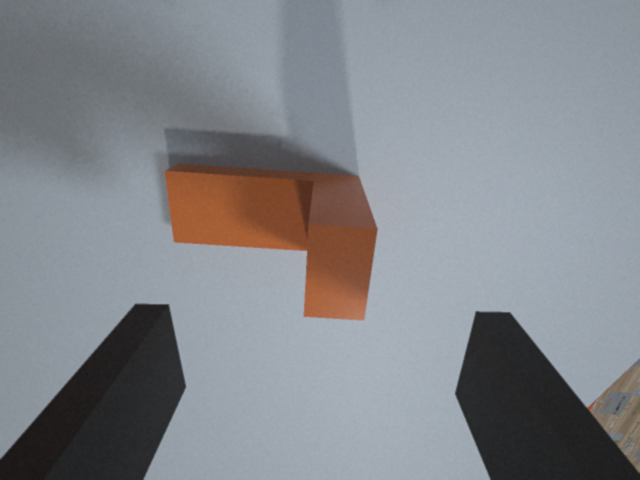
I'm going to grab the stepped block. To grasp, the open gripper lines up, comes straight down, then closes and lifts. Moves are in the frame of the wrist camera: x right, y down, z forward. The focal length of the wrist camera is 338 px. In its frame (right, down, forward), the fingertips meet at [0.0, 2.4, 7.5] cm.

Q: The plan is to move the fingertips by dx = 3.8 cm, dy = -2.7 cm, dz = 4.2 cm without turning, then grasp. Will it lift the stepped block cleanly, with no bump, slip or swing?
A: No

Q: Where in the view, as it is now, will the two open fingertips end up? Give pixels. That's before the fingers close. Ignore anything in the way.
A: [338, 231] and [520, 235]

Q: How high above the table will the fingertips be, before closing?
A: 3.2 cm
